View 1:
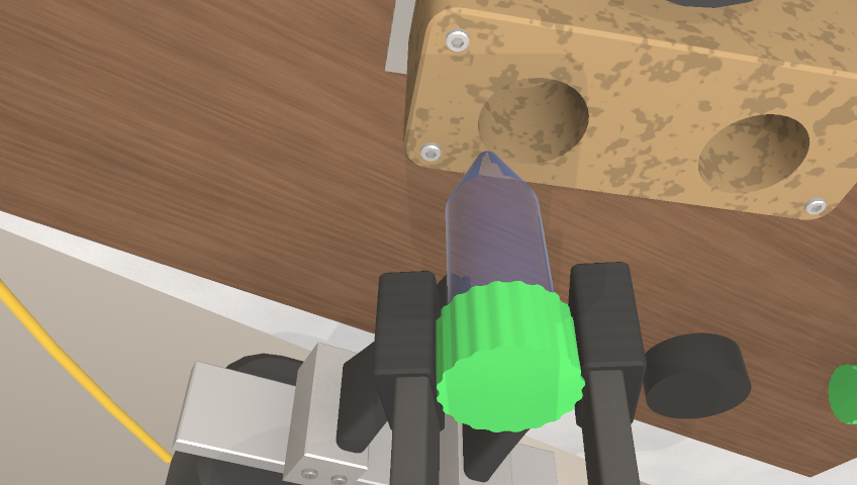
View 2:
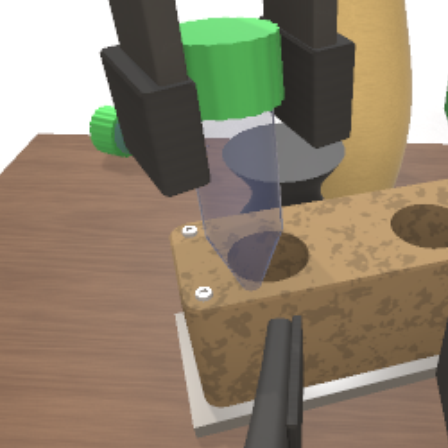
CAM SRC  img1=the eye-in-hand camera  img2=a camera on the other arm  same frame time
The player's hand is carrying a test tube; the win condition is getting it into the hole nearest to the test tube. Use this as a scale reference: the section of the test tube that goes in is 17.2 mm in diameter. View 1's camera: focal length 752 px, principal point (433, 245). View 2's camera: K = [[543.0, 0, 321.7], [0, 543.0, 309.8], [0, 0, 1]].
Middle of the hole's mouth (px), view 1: (533, 123)
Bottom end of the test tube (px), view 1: (487, 159)
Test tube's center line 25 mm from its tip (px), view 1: (495, 248)
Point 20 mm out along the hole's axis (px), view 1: (542, 199)
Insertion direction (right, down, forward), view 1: [0.01, -0.76, 0.65]
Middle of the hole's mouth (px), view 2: (268, 255)
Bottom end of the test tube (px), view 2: (251, 285)
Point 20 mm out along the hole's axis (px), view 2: (262, 186)
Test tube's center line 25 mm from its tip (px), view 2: (238, 188)
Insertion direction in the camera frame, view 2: [0.00, 0.72, 0.70]
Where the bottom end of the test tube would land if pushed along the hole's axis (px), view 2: (251, 286)
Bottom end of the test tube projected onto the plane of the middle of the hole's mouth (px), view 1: (486, 158)
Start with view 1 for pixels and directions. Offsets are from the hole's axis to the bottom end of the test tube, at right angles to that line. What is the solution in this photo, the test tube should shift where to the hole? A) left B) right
B
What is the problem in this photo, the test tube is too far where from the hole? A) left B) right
A
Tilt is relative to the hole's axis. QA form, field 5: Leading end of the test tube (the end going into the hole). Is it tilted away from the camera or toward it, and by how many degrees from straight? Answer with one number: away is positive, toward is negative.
5°
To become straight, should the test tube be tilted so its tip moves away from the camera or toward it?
It should be tilted so its tip moves toward the camera.
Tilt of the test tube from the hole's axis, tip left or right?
Left
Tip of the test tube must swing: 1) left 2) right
2
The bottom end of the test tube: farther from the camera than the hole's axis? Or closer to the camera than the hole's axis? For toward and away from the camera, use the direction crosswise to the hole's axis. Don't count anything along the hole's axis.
Farther
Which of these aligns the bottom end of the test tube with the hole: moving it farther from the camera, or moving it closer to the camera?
Closer
